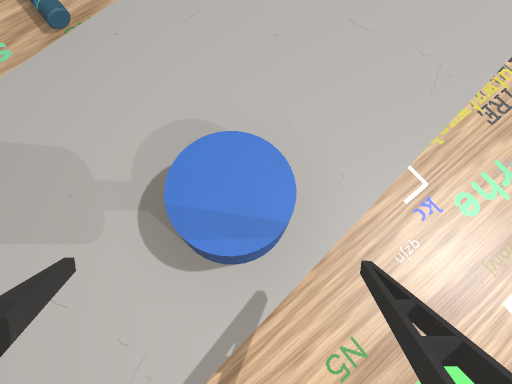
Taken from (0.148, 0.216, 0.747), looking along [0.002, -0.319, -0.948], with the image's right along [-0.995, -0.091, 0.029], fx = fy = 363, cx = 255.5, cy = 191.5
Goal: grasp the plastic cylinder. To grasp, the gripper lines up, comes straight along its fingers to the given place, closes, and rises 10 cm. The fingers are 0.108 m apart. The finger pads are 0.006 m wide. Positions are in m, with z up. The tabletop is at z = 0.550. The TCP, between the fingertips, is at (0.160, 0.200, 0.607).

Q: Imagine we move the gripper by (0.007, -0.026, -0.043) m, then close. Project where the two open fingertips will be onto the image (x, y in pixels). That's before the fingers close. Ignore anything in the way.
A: (111, 222) and (322, 225)

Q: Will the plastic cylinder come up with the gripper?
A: Yes
